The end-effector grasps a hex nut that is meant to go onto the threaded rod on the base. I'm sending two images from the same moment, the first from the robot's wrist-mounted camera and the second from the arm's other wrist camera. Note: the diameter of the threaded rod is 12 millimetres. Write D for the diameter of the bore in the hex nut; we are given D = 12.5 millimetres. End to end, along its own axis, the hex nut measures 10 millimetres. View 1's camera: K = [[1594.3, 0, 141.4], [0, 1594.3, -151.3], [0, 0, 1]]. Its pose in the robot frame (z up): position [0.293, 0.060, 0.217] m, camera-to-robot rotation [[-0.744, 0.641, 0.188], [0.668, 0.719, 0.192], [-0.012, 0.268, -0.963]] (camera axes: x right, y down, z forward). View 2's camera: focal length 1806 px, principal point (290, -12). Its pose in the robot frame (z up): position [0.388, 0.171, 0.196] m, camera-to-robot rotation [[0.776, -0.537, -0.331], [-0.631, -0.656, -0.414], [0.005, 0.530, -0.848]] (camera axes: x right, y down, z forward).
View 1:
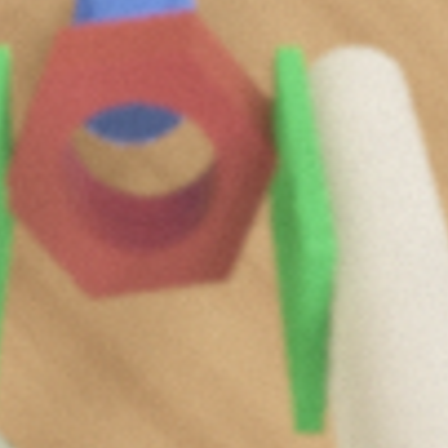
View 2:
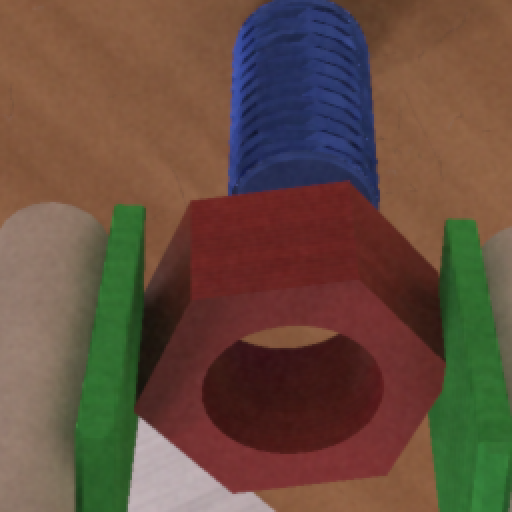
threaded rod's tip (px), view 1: (130, 86)
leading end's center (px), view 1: (145, 125)
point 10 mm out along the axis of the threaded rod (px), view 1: (128, 137)
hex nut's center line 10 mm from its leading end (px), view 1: (138, 177)
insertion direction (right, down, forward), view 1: [0.01, -0.27, 0.96]
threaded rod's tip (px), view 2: (303, 215)
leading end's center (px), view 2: (286, 287)
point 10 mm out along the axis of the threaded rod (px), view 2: (305, 303)
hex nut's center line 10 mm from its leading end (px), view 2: (292, 389)
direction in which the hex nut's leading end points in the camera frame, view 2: [-0.04, -0.56, 0.83]
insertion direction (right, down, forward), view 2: [-0.01, -0.53, 0.85]
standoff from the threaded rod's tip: 8.1 mm
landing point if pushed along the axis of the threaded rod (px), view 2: (286, 216)
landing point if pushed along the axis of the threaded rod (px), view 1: (146, 85)

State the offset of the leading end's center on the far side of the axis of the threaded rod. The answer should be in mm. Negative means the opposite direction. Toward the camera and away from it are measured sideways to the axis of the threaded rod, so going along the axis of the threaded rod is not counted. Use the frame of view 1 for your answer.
-0.2

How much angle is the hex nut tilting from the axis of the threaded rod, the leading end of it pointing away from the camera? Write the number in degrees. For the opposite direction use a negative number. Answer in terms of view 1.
2

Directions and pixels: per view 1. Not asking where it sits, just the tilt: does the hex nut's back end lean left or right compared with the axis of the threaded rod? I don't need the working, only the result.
left

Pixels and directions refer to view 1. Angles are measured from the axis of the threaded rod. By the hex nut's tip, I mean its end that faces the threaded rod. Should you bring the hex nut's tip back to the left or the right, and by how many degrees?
The left, 2°
